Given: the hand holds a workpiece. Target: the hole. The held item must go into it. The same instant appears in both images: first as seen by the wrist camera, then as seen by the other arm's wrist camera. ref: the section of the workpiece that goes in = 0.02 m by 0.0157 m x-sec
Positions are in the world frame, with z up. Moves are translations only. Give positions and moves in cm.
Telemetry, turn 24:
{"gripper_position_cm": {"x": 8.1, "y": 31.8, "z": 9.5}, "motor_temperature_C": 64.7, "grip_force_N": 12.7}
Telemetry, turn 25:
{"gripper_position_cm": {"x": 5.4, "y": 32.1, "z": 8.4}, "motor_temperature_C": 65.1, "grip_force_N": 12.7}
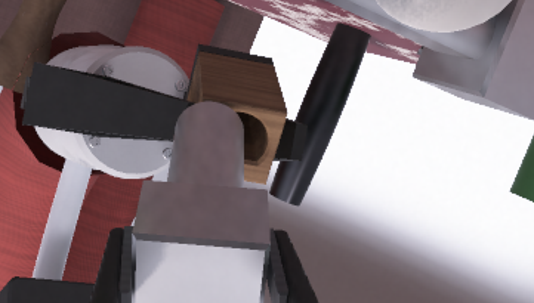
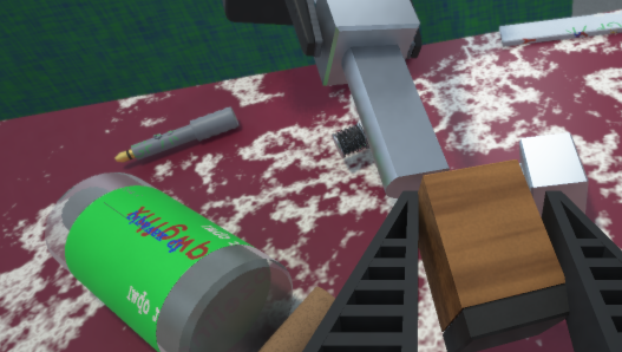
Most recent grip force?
12.7 N

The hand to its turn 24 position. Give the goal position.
{"x": 8.1, "y": 31.8, "z": 9.5}
